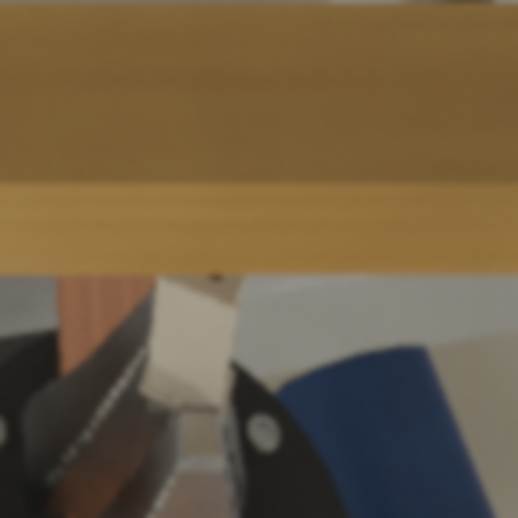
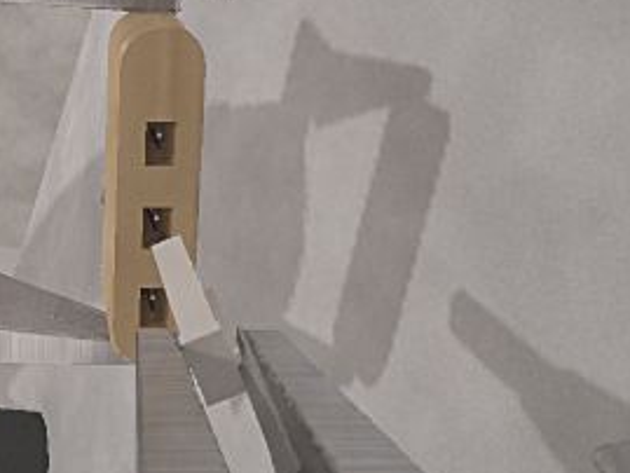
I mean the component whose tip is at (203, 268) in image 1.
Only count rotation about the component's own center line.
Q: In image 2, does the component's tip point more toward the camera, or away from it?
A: away
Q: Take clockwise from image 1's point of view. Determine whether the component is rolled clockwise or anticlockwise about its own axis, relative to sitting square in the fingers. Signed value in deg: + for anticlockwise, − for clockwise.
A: -23.5
